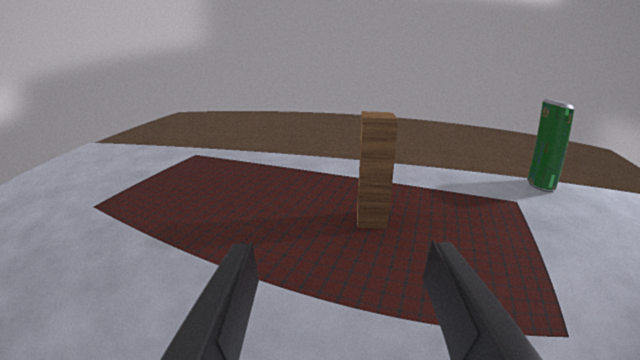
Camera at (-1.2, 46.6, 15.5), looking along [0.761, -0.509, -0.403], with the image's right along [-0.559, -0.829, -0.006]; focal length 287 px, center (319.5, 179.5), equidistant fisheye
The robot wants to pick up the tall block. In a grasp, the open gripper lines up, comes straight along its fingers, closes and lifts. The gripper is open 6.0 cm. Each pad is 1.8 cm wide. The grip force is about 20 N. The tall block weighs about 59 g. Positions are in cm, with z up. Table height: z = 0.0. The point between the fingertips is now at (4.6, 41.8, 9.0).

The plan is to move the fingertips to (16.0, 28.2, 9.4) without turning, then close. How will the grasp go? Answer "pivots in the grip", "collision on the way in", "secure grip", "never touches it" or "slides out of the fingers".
secure grip

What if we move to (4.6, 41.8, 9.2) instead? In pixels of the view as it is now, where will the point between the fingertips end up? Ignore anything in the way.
(343, 259)

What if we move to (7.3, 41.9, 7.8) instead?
(302, 253)

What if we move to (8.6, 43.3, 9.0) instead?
(256, 223)

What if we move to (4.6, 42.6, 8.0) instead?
(324, 294)
